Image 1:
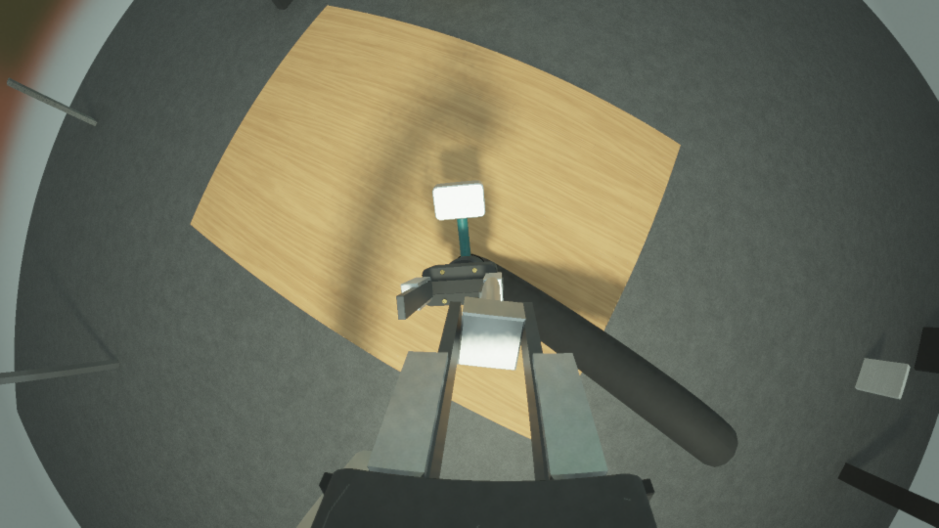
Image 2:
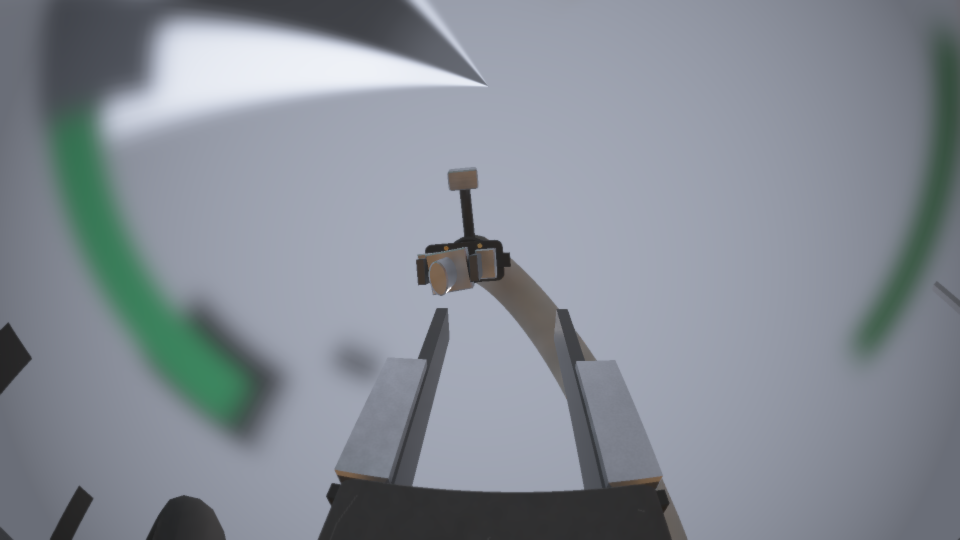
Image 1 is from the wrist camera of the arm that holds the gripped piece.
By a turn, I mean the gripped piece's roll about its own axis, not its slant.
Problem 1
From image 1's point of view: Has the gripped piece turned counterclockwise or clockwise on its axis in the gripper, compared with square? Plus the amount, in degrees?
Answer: Clockwise, 6.4 degrees
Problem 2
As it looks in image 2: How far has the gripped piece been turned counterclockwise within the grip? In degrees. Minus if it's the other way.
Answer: 6.4
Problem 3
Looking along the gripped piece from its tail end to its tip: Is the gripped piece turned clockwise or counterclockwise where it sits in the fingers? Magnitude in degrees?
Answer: Clockwise, 6.4 degrees
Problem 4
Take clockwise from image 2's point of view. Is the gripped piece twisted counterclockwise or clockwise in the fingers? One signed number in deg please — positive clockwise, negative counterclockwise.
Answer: -6.4
